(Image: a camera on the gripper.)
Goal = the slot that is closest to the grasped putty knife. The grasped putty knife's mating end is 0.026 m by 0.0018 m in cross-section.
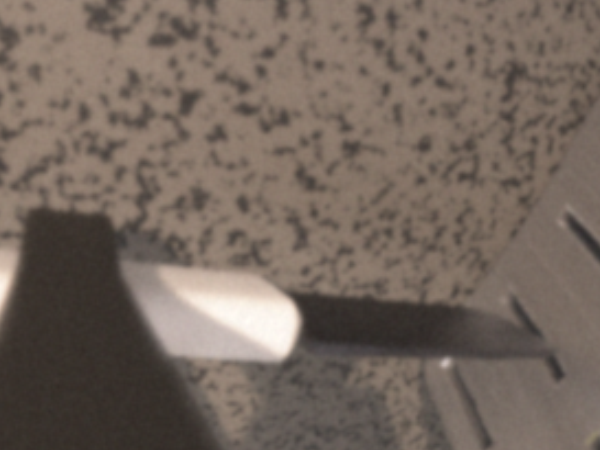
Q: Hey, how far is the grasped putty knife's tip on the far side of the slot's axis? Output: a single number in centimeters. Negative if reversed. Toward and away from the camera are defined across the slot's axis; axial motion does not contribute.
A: 0.01
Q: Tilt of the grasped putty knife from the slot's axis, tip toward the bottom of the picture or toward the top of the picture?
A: up
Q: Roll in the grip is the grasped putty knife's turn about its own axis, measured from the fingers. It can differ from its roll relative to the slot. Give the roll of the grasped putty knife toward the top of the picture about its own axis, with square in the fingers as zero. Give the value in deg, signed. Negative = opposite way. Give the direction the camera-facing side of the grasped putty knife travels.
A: 19
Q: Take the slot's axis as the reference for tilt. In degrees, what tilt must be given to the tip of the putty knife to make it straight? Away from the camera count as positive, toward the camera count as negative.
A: +3°
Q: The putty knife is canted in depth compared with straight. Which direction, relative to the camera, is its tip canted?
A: Toward the camera
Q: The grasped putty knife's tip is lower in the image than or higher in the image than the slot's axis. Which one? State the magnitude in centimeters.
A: 0.01 cm lower
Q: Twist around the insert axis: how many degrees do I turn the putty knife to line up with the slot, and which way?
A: 24°, clockwise
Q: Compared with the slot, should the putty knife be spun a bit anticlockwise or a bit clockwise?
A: clockwise
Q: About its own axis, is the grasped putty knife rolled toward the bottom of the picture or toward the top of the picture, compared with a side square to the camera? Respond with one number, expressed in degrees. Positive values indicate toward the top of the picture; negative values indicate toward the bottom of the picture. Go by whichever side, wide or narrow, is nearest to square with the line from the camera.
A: -19
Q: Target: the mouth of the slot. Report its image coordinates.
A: x=532, y=333
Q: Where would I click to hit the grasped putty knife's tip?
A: x=526, y=332
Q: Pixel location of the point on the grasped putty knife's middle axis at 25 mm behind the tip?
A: x=458, y=328
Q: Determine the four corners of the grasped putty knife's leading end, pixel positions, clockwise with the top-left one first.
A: x=496, y=314, x=559, y=348, x=557, y=352, x=495, y=317
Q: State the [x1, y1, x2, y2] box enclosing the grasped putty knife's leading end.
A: [495, 314, 559, 352]
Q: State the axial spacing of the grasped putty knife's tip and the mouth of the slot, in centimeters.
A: 0.29
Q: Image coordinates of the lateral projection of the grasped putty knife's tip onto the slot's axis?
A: x=526, y=331
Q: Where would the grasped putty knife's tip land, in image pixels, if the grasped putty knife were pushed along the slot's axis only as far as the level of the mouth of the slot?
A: x=531, y=334
